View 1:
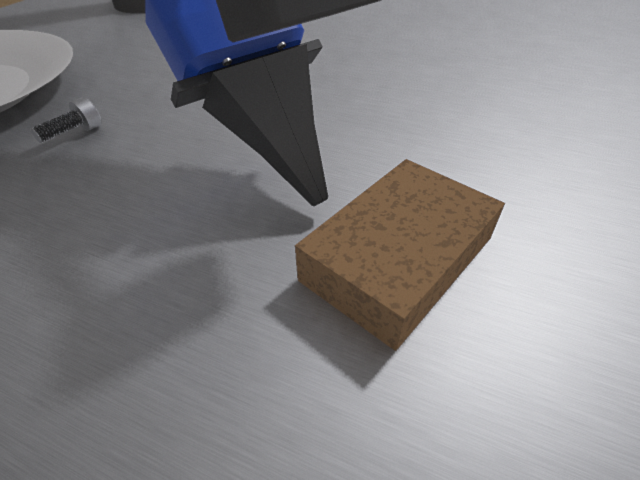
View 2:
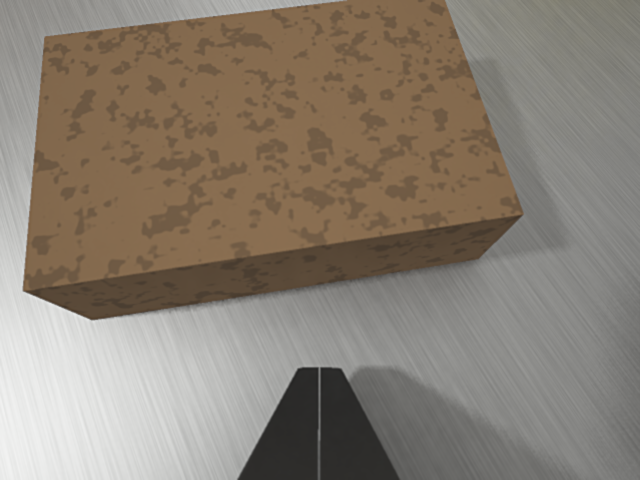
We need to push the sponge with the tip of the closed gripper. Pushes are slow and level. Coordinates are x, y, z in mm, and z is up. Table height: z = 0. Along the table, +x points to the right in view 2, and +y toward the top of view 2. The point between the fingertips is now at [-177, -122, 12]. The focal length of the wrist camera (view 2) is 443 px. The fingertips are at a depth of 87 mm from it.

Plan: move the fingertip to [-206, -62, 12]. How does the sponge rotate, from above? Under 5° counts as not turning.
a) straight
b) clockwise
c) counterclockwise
b
